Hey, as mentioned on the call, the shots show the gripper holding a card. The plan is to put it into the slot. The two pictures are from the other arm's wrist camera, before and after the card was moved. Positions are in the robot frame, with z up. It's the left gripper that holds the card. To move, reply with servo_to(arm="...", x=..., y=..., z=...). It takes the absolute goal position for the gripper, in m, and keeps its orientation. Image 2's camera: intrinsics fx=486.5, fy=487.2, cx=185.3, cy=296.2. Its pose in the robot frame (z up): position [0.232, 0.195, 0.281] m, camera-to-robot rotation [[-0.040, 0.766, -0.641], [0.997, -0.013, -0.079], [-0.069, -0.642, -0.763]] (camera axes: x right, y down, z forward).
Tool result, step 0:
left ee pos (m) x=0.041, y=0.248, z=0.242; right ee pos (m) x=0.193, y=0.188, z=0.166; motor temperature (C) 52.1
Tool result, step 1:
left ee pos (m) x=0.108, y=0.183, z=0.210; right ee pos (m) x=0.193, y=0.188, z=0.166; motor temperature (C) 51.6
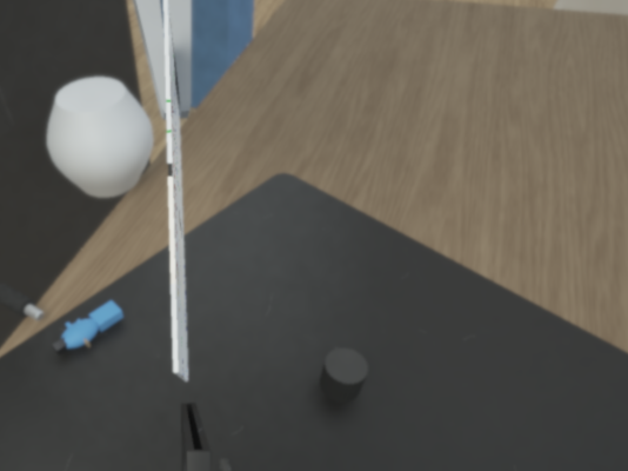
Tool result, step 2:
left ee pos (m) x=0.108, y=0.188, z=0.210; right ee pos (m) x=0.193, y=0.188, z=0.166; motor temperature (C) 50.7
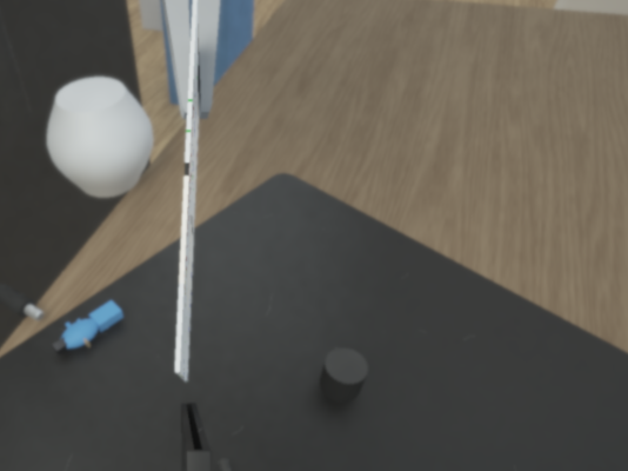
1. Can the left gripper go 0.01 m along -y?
servo_to(arm="left", x=0.108, y=0.178, z=0.210)
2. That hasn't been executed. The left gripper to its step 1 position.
servo_to(arm="left", x=0.108, y=0.183, z=0.210)
